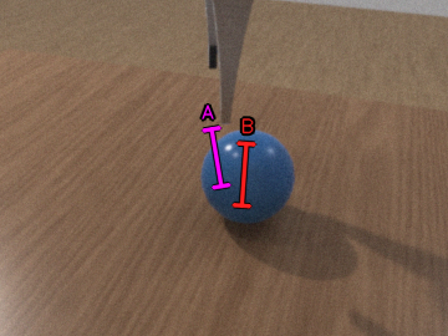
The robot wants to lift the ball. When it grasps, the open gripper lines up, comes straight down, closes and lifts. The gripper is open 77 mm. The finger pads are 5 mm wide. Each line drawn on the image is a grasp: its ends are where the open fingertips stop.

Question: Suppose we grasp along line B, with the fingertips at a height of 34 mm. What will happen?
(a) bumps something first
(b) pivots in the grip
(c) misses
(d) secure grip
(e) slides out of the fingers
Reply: d
